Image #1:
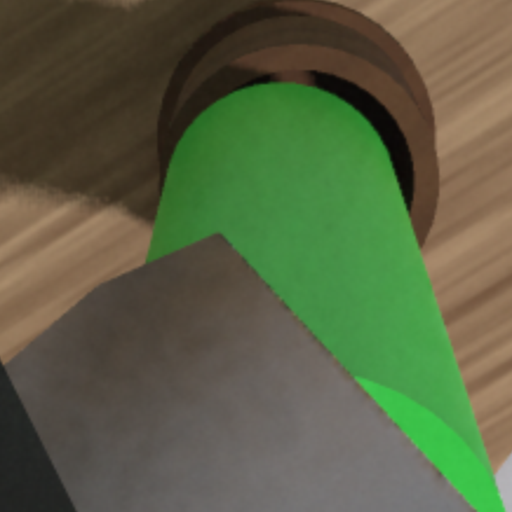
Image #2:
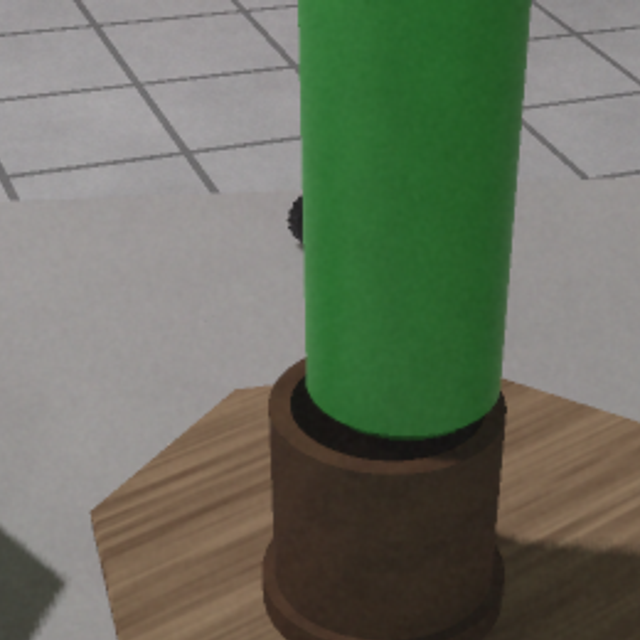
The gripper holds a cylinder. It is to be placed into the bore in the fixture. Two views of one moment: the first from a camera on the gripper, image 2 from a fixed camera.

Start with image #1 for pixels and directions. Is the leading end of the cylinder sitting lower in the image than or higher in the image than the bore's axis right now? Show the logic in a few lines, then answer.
Leading end at (280, 193), bore at (298, 183)
Gap along the axis ≈ 1.2 mm
Pushed straight in, it lands at (280, 191)
Its miss has a component of 7.7 px down in the image
Scale that way ≈ 7.97 px/mm
Offset = 7.7 / 7.97 = 1.0 mm
Answer: Lower
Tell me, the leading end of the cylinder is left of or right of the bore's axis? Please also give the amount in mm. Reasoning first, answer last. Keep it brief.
Leading end at (280, 193), bore at (298, 183)
Gap along the axis ≈ 1.2 mm
Pushed straight in, it lands at (280, 191)
Its miss has a component of 18.6 px left
Scale that way ≈ 8.18 px/mm
Offset = 18.6 / 8.18 = 2.3 mm
Answer: Left, 2.3 mm
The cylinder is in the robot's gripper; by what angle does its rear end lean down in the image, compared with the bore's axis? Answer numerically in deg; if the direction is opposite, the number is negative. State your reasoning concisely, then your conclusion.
Leading end at (280, 193)
50 mm back along its center line: (284, 298)
If it were straight, that would be at (282, 296)
The difference has a component of 1.7 px down in the image
At about 9.92 px/mm, that's 1.7 / 9.92 = 0.2 mm
Its rear end leans asin(0.2 / 50) = 0° that way
Answer: 0
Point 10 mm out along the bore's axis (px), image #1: (300, 200)
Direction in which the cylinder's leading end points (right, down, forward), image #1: [0.03, -0.22, 0.97]
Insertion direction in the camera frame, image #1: [0.03, -0.22, 0.98]
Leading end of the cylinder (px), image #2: (403, 392)
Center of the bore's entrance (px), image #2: (388, 403)
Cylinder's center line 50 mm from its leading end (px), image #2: (413, 45)
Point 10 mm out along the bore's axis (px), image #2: (389, 343)
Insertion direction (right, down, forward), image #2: [-0.06, 0.75, 0.66]
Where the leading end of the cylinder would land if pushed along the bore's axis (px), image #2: (403, 399)
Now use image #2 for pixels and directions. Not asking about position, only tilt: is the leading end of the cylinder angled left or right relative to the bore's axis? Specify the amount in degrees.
0°
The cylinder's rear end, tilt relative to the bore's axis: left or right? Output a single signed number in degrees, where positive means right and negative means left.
0
